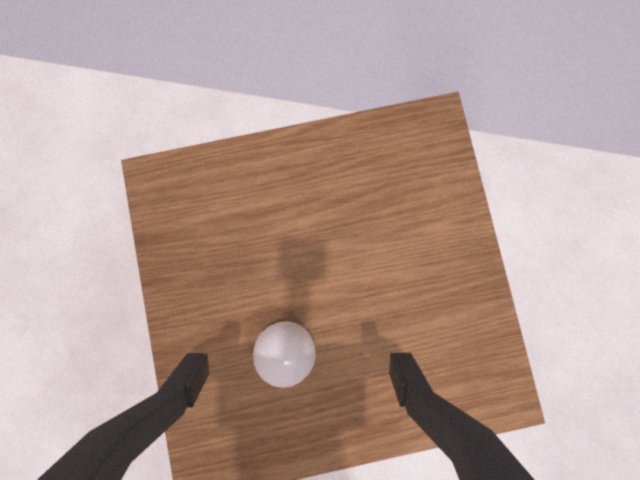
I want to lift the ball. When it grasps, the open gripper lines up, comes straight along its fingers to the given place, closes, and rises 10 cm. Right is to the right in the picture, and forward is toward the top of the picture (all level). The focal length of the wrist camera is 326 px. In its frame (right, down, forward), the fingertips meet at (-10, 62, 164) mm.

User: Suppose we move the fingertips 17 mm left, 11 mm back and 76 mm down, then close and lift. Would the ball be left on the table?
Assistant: No

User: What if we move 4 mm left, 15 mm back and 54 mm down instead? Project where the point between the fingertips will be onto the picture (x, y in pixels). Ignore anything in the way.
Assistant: (298, 362)

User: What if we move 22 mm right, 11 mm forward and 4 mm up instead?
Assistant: (342, 341)

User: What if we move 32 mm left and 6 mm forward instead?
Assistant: (235, 350)

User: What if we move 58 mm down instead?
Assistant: (304, 338)
